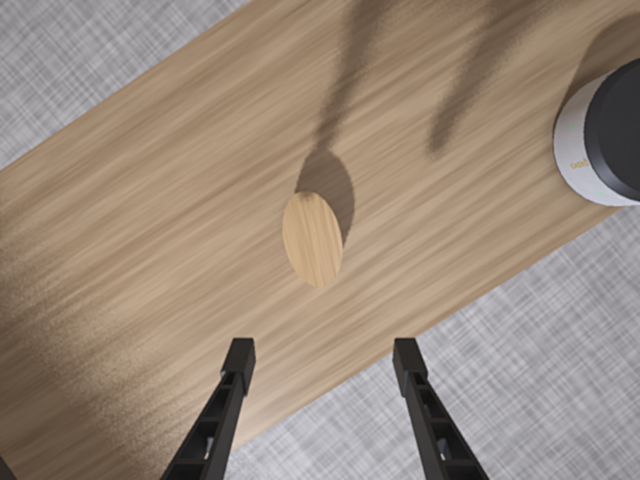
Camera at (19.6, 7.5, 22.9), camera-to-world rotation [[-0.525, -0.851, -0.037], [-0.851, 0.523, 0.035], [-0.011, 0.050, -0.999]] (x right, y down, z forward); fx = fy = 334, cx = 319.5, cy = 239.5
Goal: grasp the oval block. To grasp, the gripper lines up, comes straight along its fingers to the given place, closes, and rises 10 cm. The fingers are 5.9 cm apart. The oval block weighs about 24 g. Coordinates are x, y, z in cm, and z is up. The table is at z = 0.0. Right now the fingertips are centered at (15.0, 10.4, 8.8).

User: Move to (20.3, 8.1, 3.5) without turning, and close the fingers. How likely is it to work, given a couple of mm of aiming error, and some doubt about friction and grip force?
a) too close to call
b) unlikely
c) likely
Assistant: b

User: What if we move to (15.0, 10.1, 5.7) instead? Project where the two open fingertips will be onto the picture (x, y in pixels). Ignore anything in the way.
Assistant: (271, 325) and (384, 325)

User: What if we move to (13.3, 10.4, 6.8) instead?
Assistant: (281, 363) and (402, 363)
